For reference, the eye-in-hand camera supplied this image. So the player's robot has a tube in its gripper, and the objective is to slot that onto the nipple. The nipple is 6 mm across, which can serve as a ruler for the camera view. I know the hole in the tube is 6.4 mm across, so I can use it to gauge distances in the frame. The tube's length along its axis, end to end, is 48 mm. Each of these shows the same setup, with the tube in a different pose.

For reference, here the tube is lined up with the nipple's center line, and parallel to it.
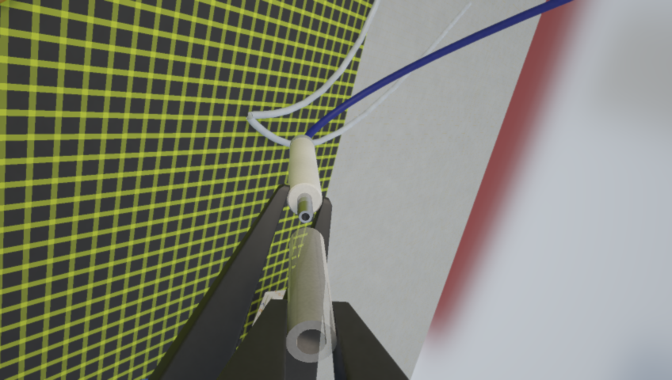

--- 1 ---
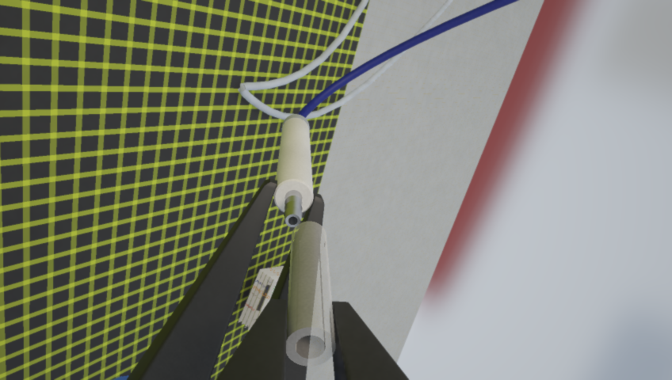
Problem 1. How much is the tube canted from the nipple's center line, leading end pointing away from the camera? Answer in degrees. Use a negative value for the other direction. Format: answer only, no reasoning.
1
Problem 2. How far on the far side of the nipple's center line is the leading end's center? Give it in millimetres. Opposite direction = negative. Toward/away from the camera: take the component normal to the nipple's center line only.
3.1
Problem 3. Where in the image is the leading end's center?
[309, 236]

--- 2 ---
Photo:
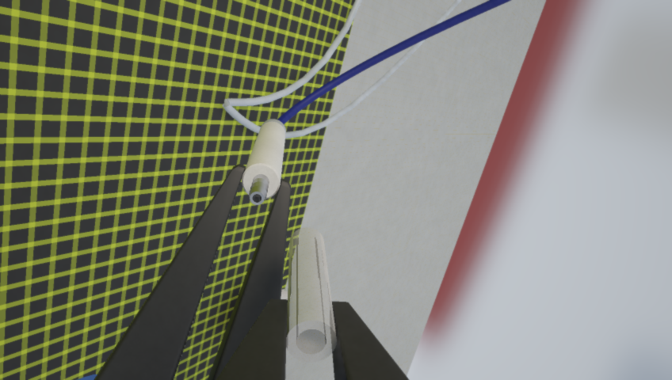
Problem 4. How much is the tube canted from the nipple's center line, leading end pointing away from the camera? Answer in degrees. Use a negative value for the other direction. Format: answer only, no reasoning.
0
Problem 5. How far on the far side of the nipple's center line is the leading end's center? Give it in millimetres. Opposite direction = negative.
9.0
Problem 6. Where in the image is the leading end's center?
[306, 242]

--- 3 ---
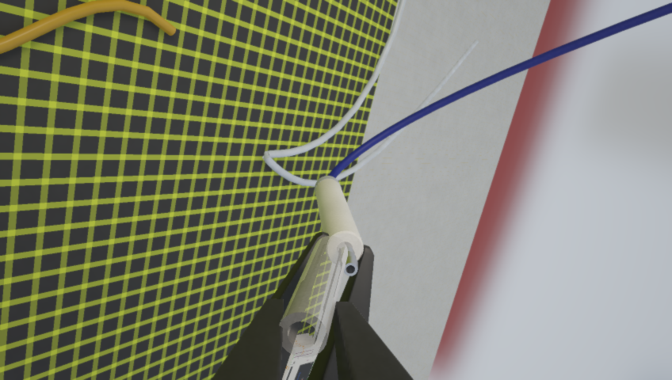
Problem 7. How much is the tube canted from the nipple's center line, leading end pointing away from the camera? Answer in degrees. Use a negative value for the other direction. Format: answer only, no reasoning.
4
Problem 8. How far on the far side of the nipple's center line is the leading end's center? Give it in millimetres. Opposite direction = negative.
-8.9
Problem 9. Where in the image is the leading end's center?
[331, 251]

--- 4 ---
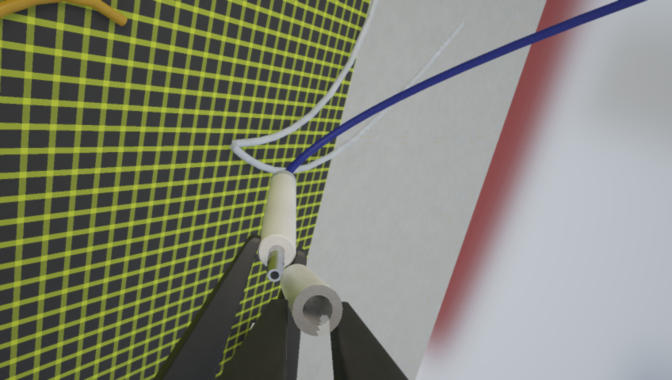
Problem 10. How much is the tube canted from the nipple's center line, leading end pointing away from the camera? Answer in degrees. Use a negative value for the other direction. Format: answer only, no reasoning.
22
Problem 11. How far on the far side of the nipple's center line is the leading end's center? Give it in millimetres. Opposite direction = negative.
-0.8
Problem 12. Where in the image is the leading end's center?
[296, 280]
